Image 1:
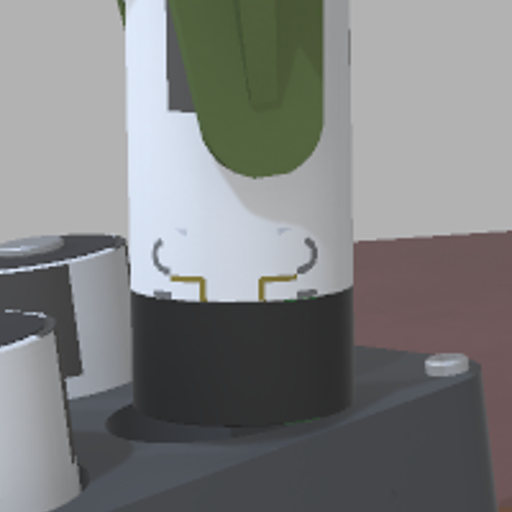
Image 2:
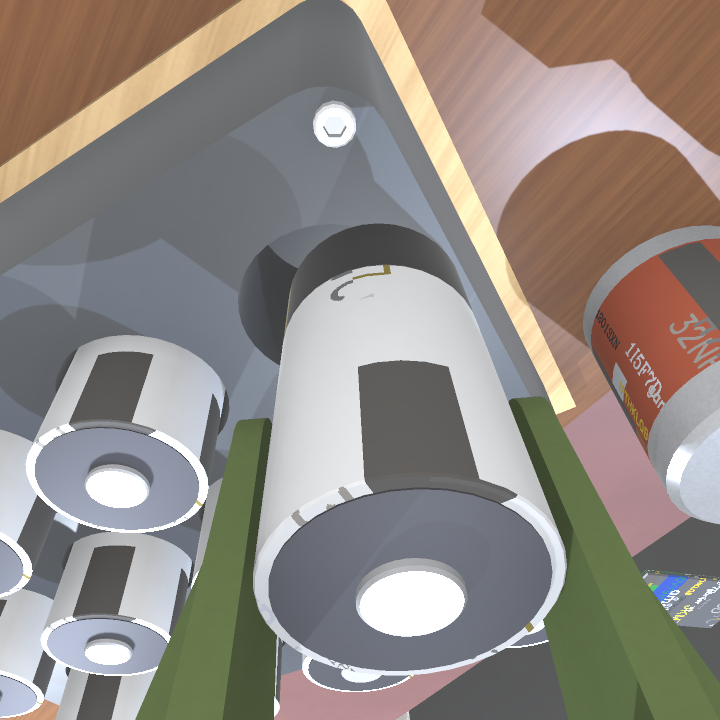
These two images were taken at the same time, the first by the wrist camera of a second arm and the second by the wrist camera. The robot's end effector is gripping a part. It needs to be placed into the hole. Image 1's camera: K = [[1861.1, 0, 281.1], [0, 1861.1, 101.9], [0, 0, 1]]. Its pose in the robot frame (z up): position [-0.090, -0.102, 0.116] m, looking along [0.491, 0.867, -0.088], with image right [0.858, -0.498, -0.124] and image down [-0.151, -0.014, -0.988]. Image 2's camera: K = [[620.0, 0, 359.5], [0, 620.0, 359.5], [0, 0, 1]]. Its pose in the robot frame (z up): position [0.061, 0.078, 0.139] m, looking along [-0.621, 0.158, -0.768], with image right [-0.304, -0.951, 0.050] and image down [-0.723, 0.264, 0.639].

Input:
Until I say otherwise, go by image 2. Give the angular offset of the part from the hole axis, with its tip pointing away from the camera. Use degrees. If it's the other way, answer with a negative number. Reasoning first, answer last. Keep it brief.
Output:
If it were straight, the part would be seen about 35° from end-on
It's seen about 28° from end-on
Its rear end leans 35 - 28 = 7° closer to the camera, so its tip points farther from the camera
Answer: 7

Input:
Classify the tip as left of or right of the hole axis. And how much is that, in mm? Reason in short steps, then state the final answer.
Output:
Tip at (375, 305), hole at (332, 308)
Gap along the axis ≈ 1.7 mm
Pushed straight in, it lands at (375, 298)
Its miss has a component of 43.7 px right
Scale that way ≈ 6.54 px/mm
Offset = 43.7 / 6.54 = 6.7 mm
Answer: right, 6.7 mm

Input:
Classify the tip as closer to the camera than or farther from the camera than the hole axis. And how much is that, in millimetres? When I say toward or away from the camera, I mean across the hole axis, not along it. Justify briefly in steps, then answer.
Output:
Image 2: tip at (375, 305), hole at (332, 308)
Image 1: tip at (244, 404), hole at (222, 408)
Let g be the gap along the axis, d the offset away from image 2's camera, and s the offset to the right in image 2
s ≈ 6.7 mm
In image 2 it looks -0.3 mm out along the axis: 0.57 g + 0.82 d - 0.05 s = -0.3
In image 1 it looks 0.1 mm out along the axis: 0.97 g - 0.05 d - 0.24 s = 0.1
Solving: g = 1.7 mm, d = -1.1 mm
Answer: closer, 1.1 mm

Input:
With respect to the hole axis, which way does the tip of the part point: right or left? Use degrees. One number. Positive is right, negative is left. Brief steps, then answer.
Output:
Tip at (375, 305)
50 mm back along its center line: (410, 591)
If it were straight, that would be at (415, 628)
The difference has a component of 4.6 px left
At about 11.7 px/mm, that's 4.6 / 11.7 = 0.4 mm
Its rear end leans asin(0.4 / 50) = 0° that way
Answer: 0
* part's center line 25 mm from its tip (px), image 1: (240, 191)
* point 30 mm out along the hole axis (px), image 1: (190, 162)
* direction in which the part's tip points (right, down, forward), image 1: [0.02, 1.00, 0.05]
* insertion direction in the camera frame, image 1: [0.12, 0.99, 0.09]
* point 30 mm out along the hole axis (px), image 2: (336, 456)
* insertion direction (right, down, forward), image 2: [-0.05, -0.64, 0.77]
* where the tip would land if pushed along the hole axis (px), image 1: (245, 418)

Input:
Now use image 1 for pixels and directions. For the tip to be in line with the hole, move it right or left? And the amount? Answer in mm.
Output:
left, 2.6 mm

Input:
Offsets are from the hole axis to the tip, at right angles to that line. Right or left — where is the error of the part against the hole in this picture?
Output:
Right
